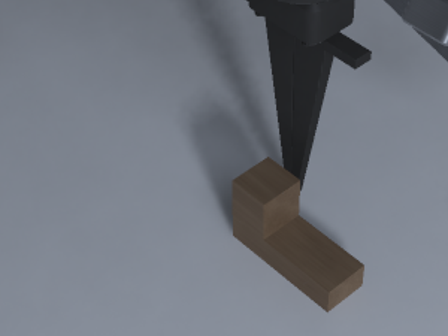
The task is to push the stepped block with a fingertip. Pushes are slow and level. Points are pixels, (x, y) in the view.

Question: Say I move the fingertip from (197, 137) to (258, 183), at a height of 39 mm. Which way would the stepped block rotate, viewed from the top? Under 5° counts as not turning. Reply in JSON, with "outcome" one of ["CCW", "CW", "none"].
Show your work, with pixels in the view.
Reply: In the view, it goes mostly right.
The center of mass is at (285, 231). Projected to the push's height, it's at (286, 204).
The push's line passes through the center of mass.
Pushing right, through the center of mass, slides it with almost no turn.
Answer: {"outcome": "none"}
